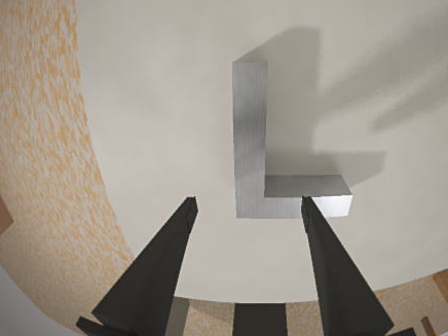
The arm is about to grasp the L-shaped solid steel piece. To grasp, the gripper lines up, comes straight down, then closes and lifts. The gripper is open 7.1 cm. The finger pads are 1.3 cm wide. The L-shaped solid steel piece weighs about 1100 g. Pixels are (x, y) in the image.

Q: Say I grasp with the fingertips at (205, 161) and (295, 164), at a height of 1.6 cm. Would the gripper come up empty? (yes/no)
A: no
